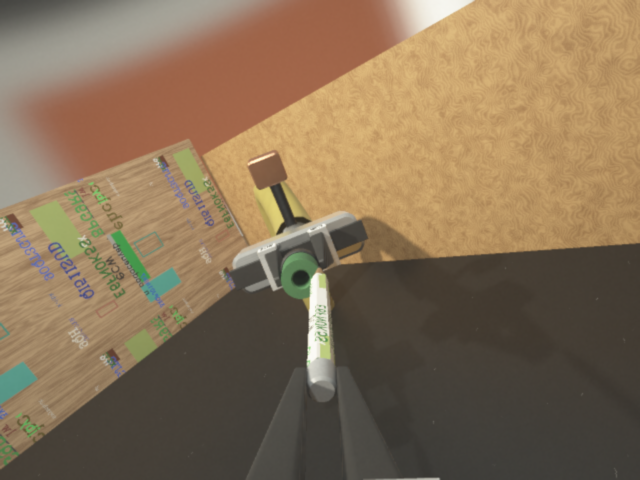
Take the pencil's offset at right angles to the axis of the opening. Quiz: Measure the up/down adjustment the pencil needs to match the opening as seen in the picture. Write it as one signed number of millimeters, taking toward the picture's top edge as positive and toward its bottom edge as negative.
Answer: -8.5 mm
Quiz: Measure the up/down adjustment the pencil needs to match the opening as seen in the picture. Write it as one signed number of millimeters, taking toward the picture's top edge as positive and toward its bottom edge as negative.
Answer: -8.5 mm
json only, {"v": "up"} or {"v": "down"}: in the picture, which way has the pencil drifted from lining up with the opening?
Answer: {"v": "up"}
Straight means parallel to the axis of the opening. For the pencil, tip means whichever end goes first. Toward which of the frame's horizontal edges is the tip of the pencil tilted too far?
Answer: Toward the top edge
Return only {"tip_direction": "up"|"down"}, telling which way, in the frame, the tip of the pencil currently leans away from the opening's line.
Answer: {"tip_direction": "up"}
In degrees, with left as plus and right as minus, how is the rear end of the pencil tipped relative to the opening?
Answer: +3°
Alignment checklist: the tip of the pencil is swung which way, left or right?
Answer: right
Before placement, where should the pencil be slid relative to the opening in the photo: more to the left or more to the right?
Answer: It should be slid more to the left.
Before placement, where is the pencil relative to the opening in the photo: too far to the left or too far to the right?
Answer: It's too far to the right.
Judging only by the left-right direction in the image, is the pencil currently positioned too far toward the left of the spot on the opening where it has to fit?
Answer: No
